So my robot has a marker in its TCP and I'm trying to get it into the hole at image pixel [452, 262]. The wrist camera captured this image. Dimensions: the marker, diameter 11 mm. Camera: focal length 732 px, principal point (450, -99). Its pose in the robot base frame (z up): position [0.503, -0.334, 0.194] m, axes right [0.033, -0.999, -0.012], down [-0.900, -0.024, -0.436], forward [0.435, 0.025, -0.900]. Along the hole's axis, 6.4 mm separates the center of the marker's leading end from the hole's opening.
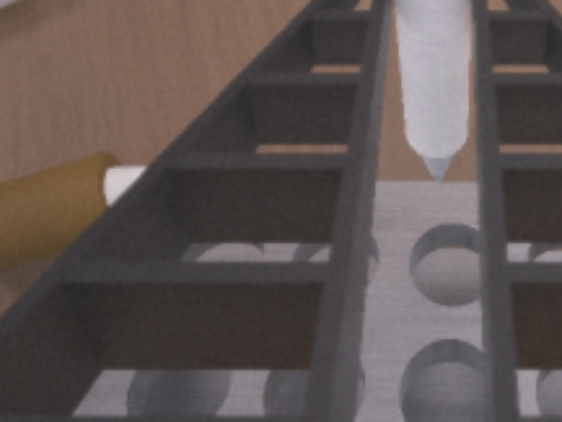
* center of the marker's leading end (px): (438, 179)
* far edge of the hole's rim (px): (452, 223)
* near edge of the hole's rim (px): (453, 306)
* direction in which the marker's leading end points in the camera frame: [0.00, 0.74, 0.67]
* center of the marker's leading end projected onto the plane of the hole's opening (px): (438, 200)
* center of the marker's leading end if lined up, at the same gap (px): (452, 242)
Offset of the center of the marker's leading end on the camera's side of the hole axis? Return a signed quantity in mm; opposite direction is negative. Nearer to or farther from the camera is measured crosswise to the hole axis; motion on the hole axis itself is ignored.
-13
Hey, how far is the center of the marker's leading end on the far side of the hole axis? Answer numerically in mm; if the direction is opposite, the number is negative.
13
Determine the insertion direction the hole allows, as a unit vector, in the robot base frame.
[-0.53, -0.01, -0.85]
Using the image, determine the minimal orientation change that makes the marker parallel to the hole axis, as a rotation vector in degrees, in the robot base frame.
[0, 10, 0]
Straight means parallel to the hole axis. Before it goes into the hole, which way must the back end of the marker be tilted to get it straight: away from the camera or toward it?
The back end must be tilted 10° away from the camera.
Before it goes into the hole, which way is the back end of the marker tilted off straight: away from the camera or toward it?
The back end is tilted 10° toward the camera.
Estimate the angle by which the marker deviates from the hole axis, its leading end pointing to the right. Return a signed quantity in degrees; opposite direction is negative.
0
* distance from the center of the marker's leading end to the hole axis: 13 mm
